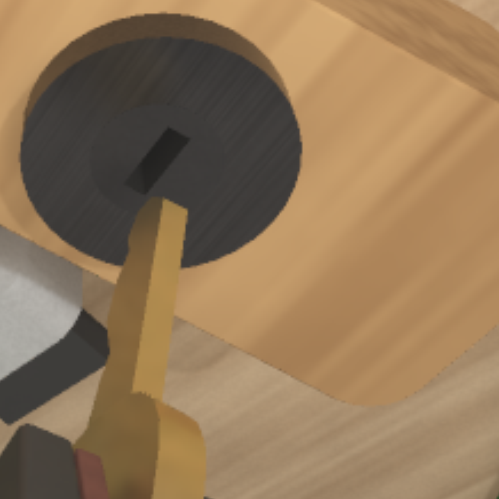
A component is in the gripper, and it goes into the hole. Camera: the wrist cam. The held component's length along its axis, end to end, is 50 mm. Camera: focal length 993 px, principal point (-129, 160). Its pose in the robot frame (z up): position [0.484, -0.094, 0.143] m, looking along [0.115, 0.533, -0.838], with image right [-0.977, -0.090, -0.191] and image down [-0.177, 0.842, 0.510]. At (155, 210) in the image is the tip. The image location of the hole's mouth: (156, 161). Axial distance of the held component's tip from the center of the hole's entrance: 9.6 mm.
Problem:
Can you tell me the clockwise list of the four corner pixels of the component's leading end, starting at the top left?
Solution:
(151, 196), (174, 209), (160, 223), (138, 212)

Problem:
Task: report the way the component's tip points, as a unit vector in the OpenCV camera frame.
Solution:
[0.32, -0.61, 0.73]

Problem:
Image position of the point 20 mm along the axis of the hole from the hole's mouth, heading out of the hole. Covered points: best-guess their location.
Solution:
(166, 270)

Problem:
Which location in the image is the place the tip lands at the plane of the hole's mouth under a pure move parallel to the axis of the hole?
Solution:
(151, 162)

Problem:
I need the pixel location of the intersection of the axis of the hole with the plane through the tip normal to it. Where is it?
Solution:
(160, 209)

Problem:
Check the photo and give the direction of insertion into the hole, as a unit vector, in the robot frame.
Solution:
[0.00, 0.00, -1.00]

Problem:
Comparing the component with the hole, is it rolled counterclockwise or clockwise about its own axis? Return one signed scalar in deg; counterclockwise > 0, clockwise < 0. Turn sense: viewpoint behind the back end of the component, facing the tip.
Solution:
2

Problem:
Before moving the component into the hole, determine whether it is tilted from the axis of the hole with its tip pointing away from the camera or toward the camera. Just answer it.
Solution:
Toward

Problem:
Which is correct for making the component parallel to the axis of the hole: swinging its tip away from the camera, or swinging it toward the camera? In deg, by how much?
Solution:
6° away

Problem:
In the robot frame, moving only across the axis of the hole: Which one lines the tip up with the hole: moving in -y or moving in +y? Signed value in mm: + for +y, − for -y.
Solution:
-0.2

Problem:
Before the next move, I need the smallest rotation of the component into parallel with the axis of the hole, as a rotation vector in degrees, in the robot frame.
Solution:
[9, -7, 0]

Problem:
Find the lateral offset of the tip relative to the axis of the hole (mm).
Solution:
0.5
